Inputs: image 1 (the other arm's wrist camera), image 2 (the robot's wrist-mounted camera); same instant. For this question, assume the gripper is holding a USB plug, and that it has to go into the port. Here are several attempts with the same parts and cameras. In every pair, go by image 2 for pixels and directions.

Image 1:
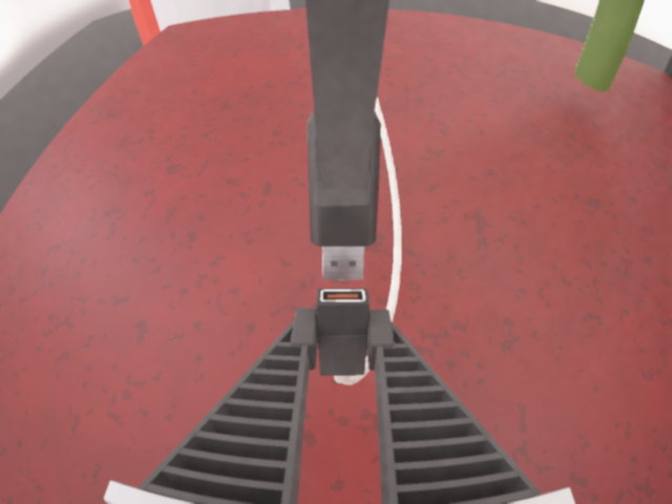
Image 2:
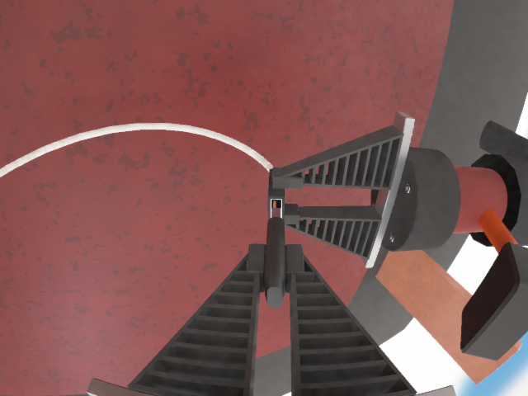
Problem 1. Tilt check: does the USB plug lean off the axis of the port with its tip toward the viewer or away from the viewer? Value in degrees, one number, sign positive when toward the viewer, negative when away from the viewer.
0

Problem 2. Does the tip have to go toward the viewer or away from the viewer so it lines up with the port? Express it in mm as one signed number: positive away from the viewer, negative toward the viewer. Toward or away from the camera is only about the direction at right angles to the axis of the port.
0.0

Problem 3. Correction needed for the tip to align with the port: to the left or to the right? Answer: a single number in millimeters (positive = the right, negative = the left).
0.0

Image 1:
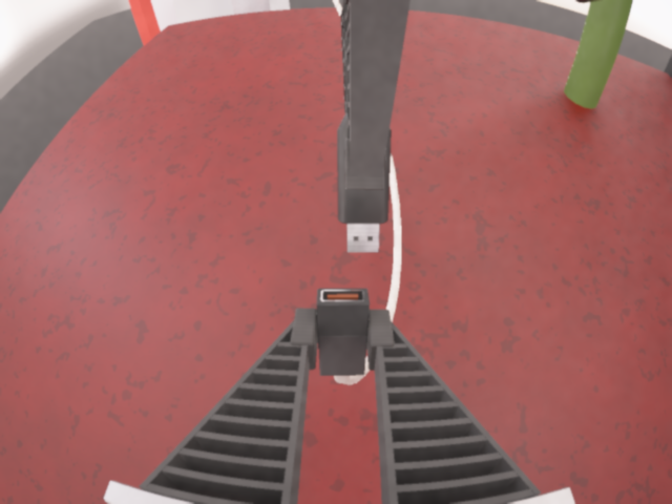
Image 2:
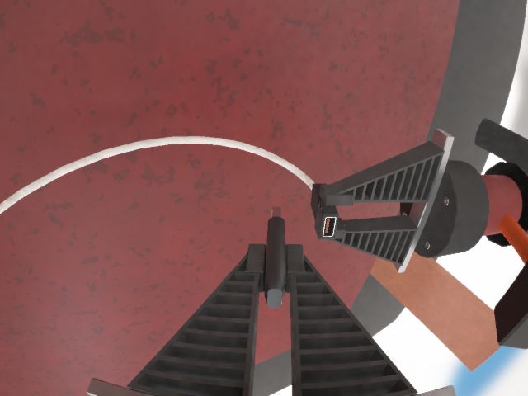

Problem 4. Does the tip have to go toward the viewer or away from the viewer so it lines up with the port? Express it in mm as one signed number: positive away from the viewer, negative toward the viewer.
15.1

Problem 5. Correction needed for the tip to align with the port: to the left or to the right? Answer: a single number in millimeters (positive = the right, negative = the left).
25.9
